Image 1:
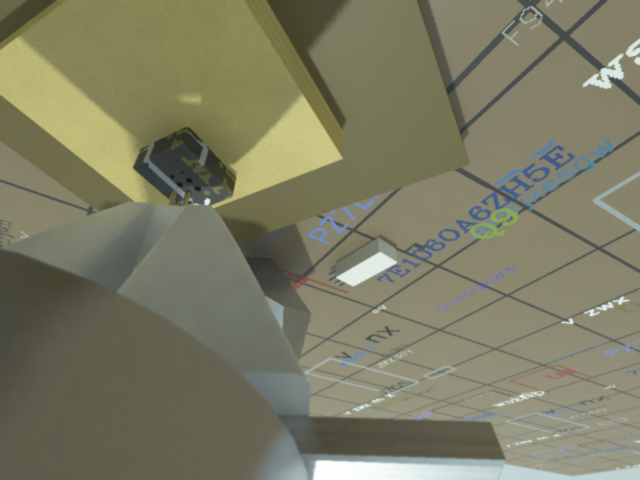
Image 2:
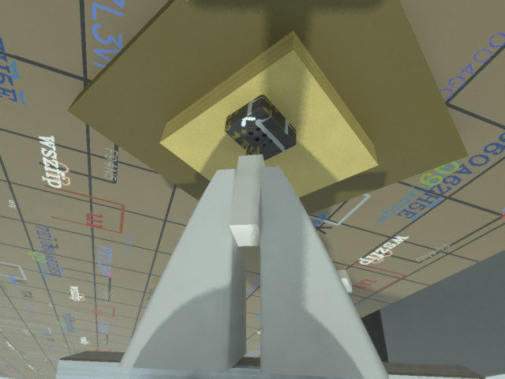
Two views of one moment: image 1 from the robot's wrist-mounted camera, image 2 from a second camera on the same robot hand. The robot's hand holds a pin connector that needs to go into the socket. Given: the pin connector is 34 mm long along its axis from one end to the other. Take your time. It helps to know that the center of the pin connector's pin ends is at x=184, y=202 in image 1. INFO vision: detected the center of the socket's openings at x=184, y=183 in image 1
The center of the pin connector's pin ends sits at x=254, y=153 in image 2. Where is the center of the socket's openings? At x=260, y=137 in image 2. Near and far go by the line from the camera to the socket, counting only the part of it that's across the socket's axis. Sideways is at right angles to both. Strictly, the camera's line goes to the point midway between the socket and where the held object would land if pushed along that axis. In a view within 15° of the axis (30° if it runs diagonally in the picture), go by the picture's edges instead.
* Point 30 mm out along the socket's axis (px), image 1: x=155, y=273
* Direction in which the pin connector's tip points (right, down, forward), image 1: [0.02, -0.79, 0.62]
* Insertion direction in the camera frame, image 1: [0.02, -0.79, 0.62]
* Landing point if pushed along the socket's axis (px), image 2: x=256, y=139
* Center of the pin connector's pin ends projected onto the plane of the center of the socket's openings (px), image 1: x=190, y=182
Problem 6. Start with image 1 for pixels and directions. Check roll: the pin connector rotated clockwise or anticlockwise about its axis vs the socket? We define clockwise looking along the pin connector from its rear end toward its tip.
Clockwise
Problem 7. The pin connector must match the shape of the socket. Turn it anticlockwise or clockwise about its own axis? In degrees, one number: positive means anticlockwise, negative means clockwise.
+30
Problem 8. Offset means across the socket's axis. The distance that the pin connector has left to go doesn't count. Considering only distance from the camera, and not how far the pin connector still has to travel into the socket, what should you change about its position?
Move it farther from the camera
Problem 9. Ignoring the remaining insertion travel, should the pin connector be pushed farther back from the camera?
Yes.
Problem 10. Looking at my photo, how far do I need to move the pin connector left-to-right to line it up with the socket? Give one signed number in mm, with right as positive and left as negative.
-1.5 mm
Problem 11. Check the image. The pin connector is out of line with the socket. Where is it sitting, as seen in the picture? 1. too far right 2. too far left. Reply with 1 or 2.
1
